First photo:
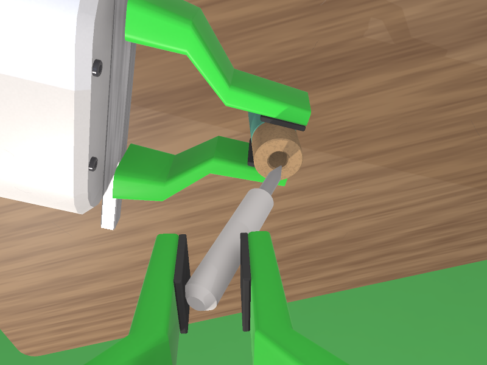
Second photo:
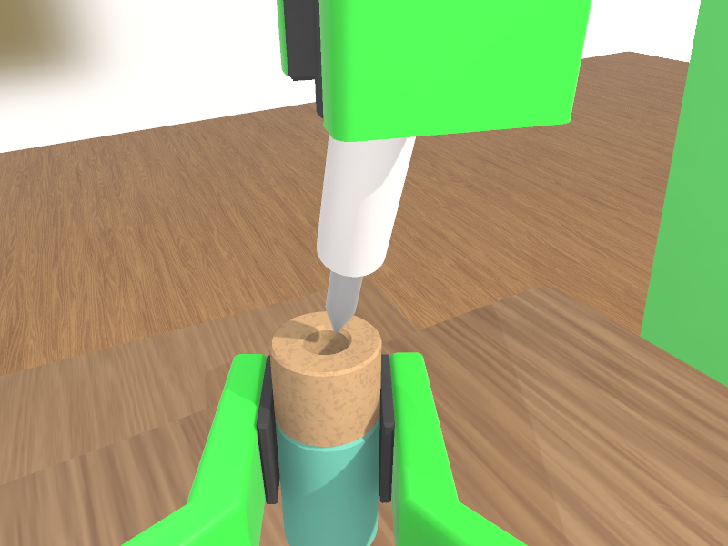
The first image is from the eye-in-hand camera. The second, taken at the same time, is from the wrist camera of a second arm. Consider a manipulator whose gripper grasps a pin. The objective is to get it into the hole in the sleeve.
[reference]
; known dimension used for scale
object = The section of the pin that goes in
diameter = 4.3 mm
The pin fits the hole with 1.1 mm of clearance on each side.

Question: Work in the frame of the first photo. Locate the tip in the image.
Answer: (281, 166)

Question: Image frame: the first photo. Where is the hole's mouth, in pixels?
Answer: (278, 160)

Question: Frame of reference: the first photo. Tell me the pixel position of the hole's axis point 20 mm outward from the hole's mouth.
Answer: (286, 197)

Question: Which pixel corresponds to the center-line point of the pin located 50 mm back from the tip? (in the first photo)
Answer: (214, 274)

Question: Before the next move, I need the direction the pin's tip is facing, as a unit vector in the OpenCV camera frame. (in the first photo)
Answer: [0.39, -0.55, 0.74]

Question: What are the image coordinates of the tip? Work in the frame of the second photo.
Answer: (336, 331)

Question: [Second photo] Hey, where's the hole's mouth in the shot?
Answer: (325, 339)

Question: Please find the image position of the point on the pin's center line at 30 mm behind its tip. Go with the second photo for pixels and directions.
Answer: (362, 187)

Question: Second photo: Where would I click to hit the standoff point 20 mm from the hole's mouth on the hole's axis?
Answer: (322, 212)

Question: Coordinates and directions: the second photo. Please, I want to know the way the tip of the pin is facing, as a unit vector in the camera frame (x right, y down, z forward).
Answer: [-0.13, 0.60, 0.79]

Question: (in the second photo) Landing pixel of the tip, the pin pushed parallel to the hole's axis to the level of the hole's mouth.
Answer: (336, 335)

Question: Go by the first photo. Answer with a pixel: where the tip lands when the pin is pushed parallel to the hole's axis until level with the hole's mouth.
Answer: (280, 165)

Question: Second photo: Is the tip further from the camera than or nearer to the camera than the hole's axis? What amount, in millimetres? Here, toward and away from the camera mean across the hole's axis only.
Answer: further, 1 mm

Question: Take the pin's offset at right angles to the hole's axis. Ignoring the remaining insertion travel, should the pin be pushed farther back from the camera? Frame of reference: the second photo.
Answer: No.

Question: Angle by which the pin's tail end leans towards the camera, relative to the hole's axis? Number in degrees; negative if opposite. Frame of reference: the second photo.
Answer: +25

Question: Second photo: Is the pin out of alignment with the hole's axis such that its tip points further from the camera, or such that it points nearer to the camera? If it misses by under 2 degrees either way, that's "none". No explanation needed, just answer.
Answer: further

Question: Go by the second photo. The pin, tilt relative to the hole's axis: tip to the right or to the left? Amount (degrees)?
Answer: left, 6 degrees

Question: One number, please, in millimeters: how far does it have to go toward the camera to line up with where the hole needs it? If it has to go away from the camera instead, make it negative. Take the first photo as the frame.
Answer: +2 mm

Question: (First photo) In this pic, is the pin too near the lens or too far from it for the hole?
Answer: Too far
